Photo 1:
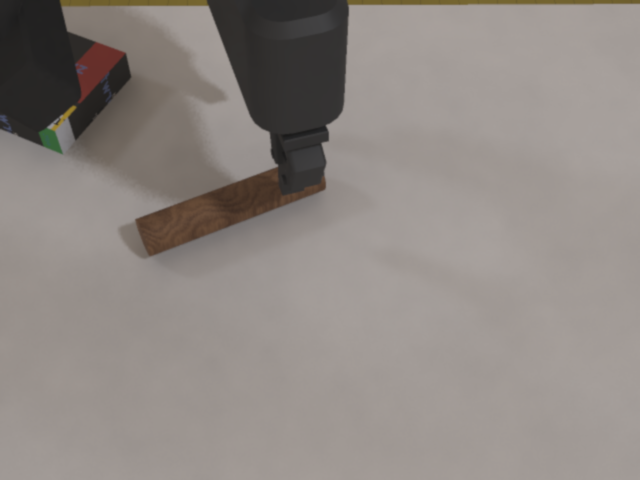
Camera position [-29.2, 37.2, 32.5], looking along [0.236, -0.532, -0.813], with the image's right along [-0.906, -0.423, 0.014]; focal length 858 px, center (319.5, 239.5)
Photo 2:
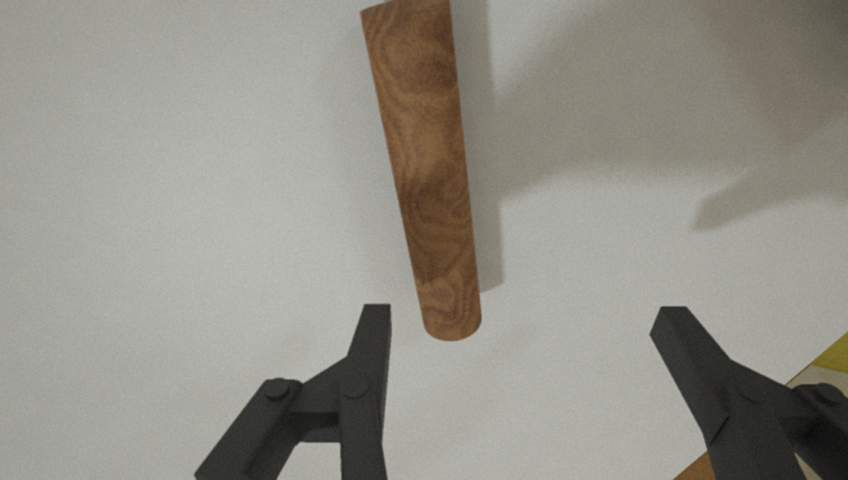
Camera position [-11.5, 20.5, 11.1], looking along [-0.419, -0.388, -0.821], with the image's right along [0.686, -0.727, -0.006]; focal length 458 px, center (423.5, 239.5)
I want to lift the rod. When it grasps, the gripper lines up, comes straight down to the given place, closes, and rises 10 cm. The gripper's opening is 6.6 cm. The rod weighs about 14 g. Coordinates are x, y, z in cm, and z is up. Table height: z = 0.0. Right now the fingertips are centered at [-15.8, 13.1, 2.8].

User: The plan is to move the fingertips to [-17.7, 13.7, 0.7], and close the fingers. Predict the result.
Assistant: It's held firmly, and lifts cleanly.

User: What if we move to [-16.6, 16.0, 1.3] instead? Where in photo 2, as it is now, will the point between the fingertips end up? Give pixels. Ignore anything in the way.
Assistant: [417, 238]
